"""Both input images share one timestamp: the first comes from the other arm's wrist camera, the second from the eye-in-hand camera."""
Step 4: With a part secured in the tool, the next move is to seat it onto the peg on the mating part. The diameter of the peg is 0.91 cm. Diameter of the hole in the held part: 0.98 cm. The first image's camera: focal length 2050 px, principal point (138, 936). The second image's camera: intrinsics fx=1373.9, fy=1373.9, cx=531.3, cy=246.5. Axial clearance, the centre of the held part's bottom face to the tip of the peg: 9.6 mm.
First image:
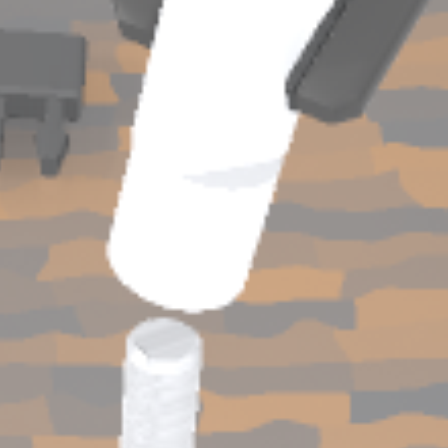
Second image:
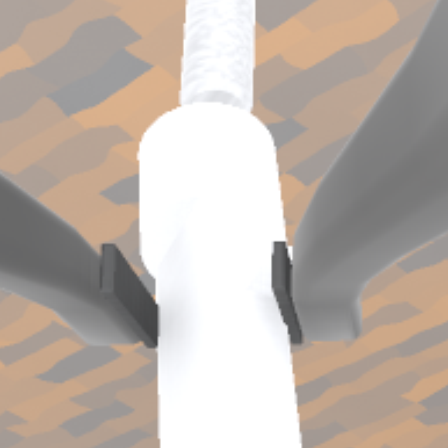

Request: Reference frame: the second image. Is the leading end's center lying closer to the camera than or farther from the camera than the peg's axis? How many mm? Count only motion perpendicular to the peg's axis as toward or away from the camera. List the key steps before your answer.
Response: The second image: leading end at (207, 154), peg at (216, 108)
The first image: leading end at (176, 264), peg at (164, 339)
Let g be the gap along the axis, d the offset away from the second image's camera, and s the offset to the right in the second image
s ≈ -0.8 mm
In the second image it looks 5.6 mm out along the axis: 0.74 g + 0.68 d = 5.6
In the first image it looks 8.4 mm out along the axis: 0.71 g - 0.57 d - 0.42 s = 8.4
Solving: g = 9.6 mm, d = -2.2 mm
Answer: 2.2 mm closer
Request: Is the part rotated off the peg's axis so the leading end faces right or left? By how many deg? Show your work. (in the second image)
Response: Leading end at (207, 154)
30 mm back along its center line: (220, 333)
If it were straight, that would be at (197, 362)
The difference has a component of 21.7 px right
At about 9.53 px/mm, that's 21.7 / 9.53 = 2.3 mm
Its tail end leans asin(2.3 / 30) = 4° that way, so its leading end points left
Answer: 4° left
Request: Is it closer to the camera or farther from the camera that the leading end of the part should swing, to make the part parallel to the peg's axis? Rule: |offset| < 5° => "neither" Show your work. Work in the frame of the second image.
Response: If it were straight, the part would be seen about 49° from end-on
It's seen about 40° from end-on
Its tail end leans 49 - 40 = 9° closer to the camera, so its leading end points farther from the camera
Answer: Closer
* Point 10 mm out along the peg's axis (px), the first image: (169, 275)
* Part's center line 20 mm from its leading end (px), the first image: (218, 113)
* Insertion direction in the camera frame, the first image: [-0.04, 0.48, 0.88]
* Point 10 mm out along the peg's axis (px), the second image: (213, 168)
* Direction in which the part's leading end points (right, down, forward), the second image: [-0.21, -0.69, 0.70]
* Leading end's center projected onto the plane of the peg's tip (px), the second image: (210, 96)
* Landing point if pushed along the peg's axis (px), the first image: (171, 326)
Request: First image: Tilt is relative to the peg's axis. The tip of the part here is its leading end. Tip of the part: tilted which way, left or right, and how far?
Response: 9° to the left
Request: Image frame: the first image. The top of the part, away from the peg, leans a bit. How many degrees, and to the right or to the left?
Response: 9° to the right
